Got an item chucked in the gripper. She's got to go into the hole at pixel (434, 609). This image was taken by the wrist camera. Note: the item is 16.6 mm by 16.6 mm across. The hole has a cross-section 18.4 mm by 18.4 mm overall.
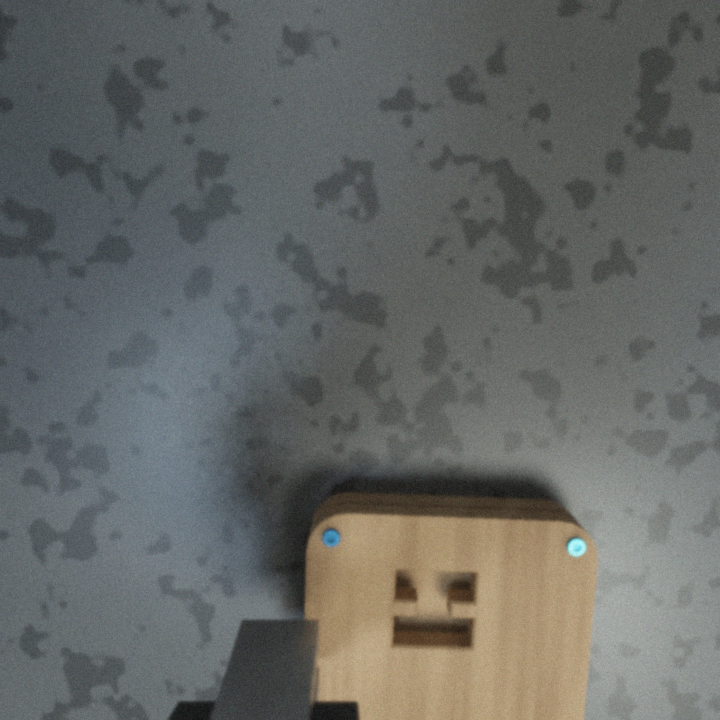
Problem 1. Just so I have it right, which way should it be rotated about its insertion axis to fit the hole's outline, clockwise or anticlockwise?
Clockwise

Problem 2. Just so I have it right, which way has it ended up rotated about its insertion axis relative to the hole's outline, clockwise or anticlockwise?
Anticlockwise

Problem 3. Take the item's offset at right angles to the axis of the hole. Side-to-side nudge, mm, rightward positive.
34.2 mm

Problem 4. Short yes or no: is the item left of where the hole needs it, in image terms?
Yes

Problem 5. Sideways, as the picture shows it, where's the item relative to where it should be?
Too far left

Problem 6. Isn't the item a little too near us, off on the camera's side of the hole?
No

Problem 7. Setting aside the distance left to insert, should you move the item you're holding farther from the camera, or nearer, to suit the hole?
Nearer

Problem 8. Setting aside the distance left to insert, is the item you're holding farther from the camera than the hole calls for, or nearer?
Farther
